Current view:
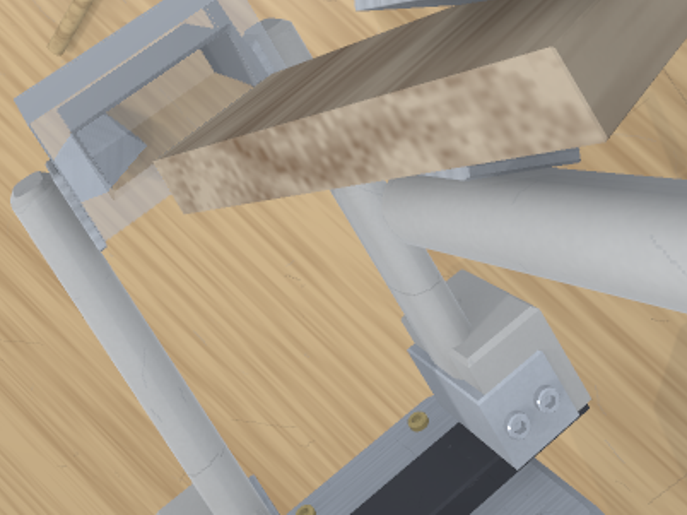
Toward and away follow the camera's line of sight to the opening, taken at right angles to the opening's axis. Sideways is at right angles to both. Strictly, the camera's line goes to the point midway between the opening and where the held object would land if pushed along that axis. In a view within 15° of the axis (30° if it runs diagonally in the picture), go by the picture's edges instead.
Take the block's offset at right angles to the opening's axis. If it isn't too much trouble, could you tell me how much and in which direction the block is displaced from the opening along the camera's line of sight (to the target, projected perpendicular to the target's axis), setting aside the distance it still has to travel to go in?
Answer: 7 mm away from the camera
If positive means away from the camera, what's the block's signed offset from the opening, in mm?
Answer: +7 mm
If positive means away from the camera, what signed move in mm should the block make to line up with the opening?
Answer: -7 mm
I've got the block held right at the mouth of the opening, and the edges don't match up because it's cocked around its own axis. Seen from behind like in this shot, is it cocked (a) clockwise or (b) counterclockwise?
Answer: a
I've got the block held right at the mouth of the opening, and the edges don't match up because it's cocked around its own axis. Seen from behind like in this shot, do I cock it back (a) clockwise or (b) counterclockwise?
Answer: b
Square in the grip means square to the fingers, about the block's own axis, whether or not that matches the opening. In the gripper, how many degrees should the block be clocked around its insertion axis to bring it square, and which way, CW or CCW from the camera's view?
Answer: 24.1° CW
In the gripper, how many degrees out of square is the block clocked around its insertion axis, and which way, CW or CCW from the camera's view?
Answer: 24.1° CCW
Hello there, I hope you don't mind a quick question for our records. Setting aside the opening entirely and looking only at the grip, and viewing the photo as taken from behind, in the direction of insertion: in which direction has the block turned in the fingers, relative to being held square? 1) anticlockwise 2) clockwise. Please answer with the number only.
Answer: 1
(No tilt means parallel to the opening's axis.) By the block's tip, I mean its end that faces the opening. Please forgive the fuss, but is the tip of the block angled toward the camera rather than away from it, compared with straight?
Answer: Yes
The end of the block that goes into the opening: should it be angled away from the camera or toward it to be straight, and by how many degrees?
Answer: Away from the camera, 5.0°
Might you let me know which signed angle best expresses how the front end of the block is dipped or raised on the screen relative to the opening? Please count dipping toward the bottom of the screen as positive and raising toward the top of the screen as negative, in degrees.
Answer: +24.2°
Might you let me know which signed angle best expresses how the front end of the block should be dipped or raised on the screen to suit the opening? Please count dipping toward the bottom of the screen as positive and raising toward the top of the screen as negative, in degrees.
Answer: -24.2°
